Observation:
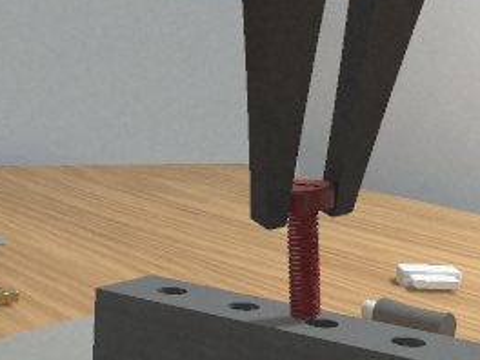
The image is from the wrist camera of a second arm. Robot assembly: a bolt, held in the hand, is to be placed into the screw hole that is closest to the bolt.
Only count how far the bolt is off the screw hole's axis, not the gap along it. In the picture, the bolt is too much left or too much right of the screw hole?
Too much left
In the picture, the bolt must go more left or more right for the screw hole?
More right
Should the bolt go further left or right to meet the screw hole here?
right
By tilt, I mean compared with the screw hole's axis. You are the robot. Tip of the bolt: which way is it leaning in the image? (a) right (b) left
a
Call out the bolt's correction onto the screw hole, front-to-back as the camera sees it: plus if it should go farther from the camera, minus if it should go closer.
-3.3 mm
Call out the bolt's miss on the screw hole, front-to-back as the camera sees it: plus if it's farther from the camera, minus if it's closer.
+3.3 mm
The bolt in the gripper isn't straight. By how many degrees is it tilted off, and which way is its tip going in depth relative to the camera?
5°, tip away from the camera
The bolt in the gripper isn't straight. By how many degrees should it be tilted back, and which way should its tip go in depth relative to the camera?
5°, tip toward the camera
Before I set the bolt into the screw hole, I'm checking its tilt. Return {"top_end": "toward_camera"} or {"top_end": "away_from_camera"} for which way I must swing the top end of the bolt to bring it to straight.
{"top_end": "away_from_camera"}
